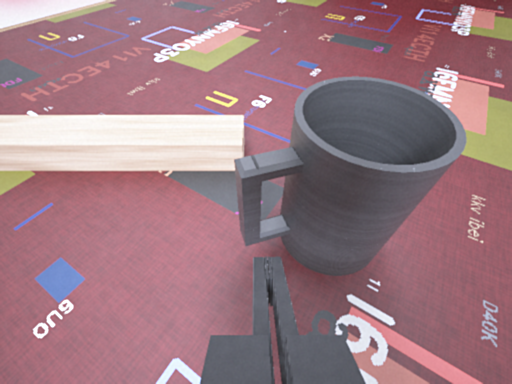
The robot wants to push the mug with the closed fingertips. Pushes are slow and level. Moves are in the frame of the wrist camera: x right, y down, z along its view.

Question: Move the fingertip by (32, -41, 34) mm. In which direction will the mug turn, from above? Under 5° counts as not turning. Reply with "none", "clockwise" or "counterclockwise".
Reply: clockwise

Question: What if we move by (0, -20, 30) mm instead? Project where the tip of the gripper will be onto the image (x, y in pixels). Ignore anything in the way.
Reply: (264, 220)

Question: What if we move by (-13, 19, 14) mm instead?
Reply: (241, 295)

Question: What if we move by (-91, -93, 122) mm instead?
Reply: (167, 133)

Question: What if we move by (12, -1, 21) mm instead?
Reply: (285, 254)

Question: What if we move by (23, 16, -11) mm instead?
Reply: (322, 312)

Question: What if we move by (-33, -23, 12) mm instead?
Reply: (203, 218)

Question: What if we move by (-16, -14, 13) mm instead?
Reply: (236, 234)

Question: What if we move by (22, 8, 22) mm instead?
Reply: (305, 270)
